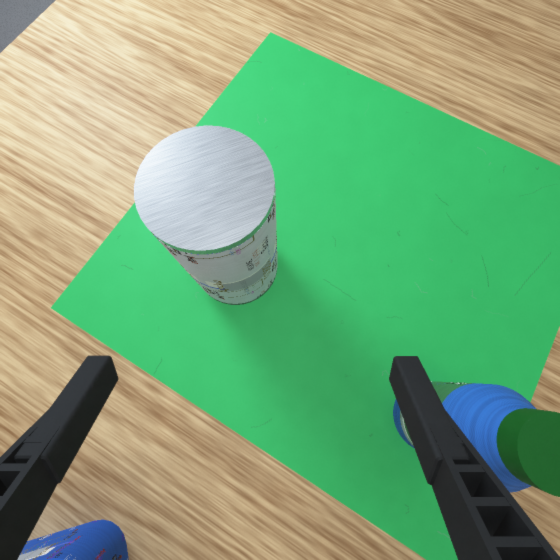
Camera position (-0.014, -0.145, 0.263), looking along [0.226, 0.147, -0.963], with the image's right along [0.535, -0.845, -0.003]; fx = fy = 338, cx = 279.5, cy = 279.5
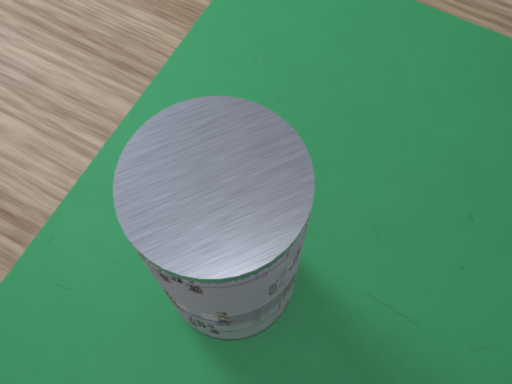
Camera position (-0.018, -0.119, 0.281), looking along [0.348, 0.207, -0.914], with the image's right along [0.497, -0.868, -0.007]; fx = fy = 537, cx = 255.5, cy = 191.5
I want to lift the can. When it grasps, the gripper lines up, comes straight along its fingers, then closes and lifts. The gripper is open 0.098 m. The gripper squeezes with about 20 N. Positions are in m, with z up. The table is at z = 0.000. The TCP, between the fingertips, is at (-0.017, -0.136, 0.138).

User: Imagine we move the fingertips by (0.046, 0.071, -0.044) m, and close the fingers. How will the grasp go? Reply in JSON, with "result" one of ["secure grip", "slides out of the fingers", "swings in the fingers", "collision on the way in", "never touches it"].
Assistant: {"result": "secure grip"}
